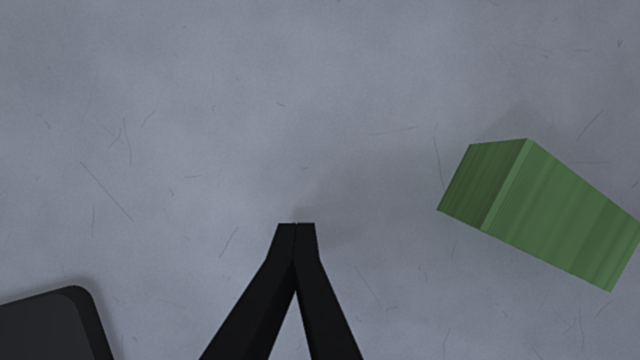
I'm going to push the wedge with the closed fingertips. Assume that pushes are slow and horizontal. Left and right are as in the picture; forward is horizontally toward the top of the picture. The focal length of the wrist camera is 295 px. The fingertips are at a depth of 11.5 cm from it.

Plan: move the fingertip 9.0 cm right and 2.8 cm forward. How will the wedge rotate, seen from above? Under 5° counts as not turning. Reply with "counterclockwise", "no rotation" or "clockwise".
clockwise

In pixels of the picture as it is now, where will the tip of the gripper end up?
(532, 168)
